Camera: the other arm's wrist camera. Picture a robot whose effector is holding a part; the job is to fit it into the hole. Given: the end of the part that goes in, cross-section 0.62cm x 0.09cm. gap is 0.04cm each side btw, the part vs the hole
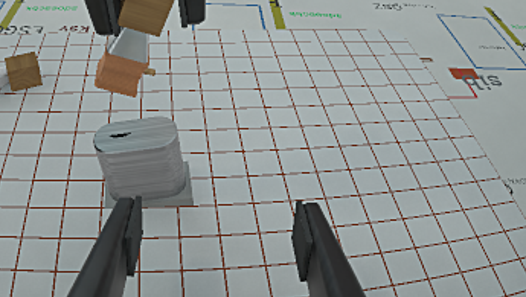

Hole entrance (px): [119, 135]
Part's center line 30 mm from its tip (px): [140, 14]
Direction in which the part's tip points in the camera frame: [-0.37, 0.76, 0.54]
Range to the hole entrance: 17.5 cm
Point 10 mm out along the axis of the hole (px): [113, 113]
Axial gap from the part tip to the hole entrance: 0.0194 m
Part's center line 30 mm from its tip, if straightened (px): [92, 9]
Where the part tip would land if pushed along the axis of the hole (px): [123, 135]
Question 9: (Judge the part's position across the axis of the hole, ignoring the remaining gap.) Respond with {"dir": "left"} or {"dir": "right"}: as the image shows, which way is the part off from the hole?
{"dir": "right"}
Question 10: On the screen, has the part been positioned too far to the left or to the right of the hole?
It has been positioned too far to the right.
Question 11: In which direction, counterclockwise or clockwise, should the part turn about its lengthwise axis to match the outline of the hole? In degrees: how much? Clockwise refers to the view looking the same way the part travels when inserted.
Can't tell exactly from this view: probably between 20° clockwise and 11° counterclockwise. I'd look again from closer, or from another side.
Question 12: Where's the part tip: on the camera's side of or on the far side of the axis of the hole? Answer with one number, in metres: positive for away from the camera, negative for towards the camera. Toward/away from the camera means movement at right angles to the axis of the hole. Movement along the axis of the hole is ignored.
-0.0007
